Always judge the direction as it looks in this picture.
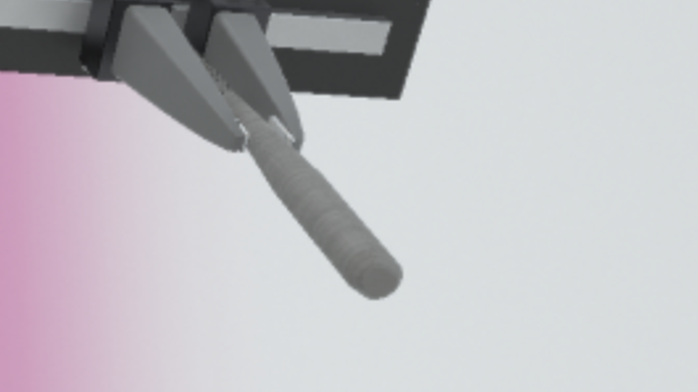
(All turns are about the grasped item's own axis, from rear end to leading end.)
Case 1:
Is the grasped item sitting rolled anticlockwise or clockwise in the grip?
clockwise
